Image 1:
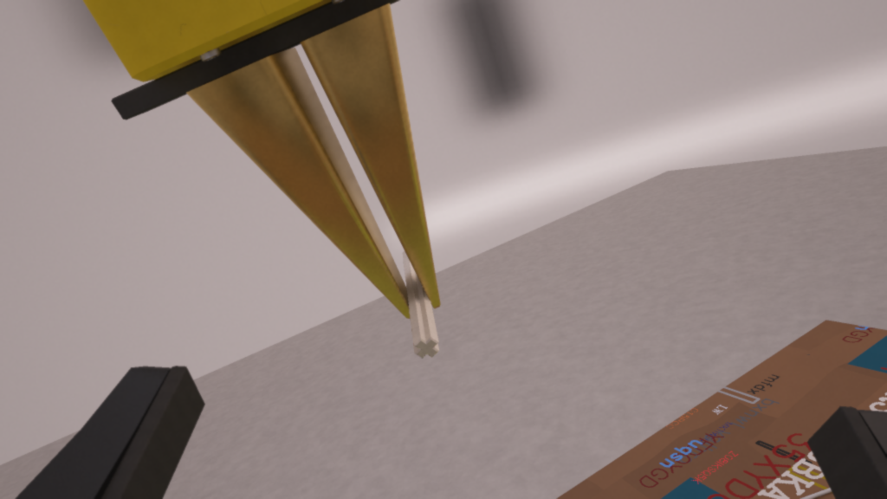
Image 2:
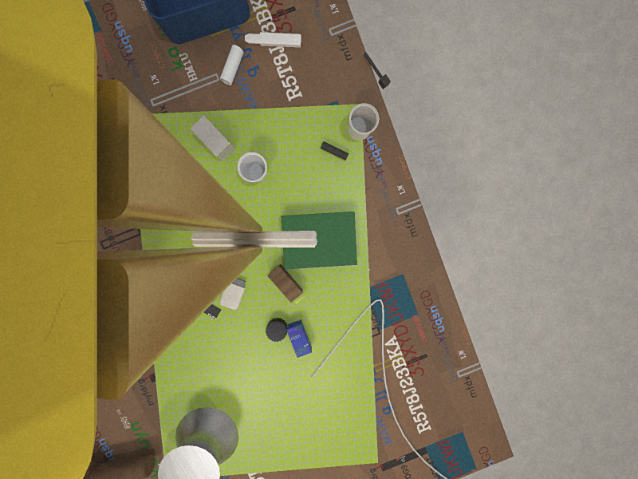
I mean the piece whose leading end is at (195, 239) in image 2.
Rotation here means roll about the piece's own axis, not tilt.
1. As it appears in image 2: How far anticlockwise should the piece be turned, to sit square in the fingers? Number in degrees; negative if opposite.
26
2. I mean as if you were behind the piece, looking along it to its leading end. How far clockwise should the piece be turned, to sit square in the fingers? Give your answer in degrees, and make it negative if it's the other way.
-26
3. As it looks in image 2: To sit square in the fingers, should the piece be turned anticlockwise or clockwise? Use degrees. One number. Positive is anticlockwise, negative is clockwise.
26
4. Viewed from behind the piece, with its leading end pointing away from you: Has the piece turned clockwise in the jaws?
yes
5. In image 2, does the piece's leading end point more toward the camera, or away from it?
away
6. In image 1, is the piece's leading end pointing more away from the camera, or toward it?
toward
